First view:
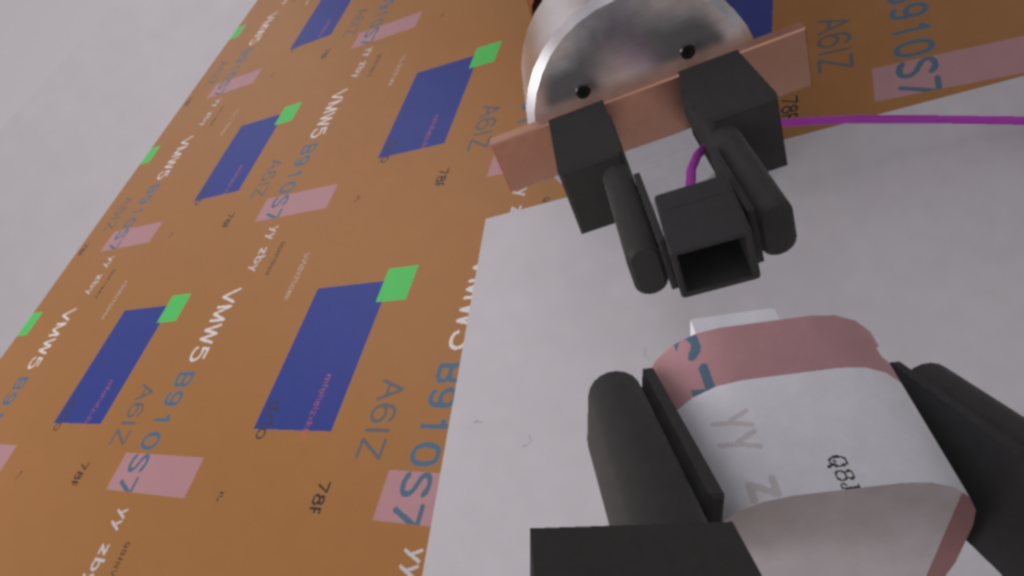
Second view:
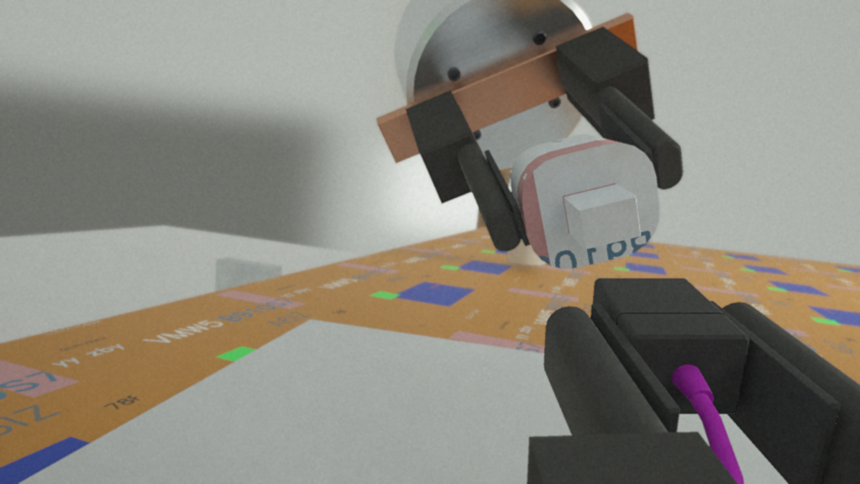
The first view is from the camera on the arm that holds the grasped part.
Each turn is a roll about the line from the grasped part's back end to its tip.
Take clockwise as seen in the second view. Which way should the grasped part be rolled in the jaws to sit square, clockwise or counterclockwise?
Counterclockwise
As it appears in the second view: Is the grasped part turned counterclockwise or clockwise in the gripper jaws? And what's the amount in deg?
Clockwise, 8.3°
